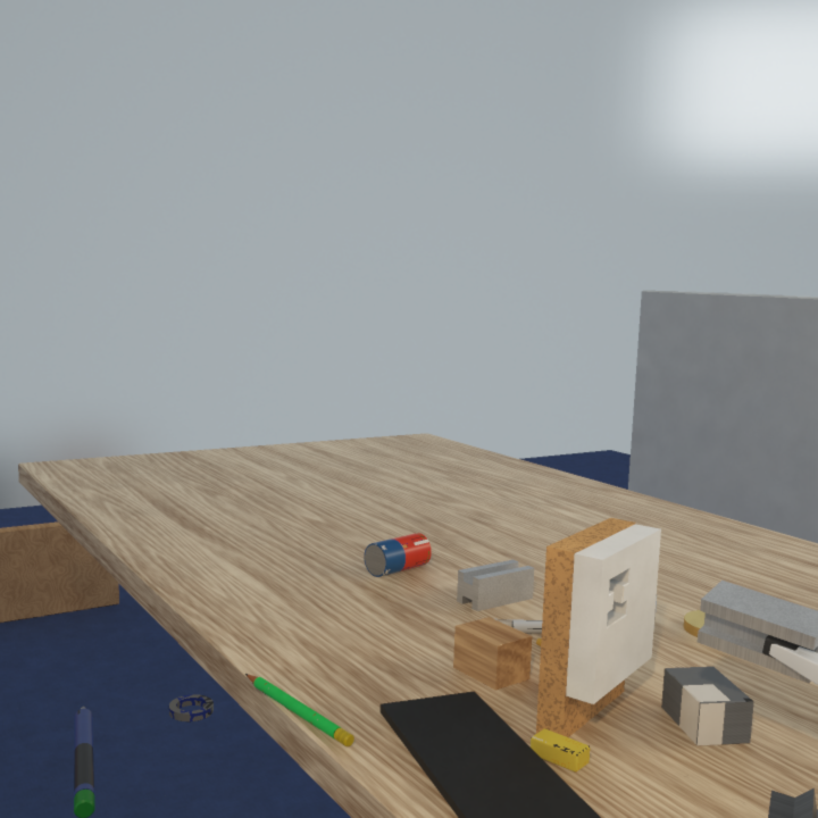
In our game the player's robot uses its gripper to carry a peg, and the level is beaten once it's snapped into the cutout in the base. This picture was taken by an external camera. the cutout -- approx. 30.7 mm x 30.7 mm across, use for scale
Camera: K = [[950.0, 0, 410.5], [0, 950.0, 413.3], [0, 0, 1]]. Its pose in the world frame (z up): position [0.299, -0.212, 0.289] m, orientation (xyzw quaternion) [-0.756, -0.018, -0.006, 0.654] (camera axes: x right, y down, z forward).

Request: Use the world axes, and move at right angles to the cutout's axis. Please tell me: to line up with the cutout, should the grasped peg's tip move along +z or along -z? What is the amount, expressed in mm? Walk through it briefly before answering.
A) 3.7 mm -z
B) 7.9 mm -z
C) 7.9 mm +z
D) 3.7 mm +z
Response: Move down in the image ≈ 4.8 mm, along [-0.19, -0.28, -0.94]
Move farther from the camera ≈ -2.4 mm, along [0.54, 0.78, -0.33]
z: 4.8 × -0.94 + -2.4 × -0.33 = -3.7 mm
Final answer: A
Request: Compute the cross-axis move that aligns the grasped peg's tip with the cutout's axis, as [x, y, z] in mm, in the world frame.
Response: [-2.2, -3.2, -3.7]
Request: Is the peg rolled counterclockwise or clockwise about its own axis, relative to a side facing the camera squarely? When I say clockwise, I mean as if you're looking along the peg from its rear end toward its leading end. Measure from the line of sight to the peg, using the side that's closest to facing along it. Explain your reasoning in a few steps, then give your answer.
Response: Across its leading end, its midline runs from (707, 632) to (711, 589)
Square to the camera, that would run from (702, 634) to (716, 587)
So it's rolled about 31° counterclockwise
Final answer: Counterclockwise
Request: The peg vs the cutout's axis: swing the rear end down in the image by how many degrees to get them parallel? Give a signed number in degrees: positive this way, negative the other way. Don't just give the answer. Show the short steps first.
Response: Leading end at (709, 610)
50 mm back along its center line: (793, 639)
If it were straight, that would be at (796, 631)
The difference has a component of 9.2 px down in the image
At about 1.78 px/mm, that's 9.2 / 1.78 = 5.2 mm
Its rear end leans asin(5.2 / 50) = 6° that way, so its leading end points up in the image
Final answer: -6
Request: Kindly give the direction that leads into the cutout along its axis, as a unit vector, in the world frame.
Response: [-0.82, 0.57, 0.00]
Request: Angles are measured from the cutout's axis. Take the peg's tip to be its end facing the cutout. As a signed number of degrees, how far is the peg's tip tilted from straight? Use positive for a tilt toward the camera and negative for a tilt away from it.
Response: -3°
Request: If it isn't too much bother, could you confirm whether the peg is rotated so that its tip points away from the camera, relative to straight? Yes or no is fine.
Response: Yes
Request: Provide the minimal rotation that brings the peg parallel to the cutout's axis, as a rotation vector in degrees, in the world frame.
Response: [-3, -4, 4]
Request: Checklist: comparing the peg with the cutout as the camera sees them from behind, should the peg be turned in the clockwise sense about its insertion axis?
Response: Yes
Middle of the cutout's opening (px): (618, 597)
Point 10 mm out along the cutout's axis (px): (633, 601)
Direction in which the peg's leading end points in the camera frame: [-0.76, -0.20, 0.62]
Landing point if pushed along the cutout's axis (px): (621, 590)
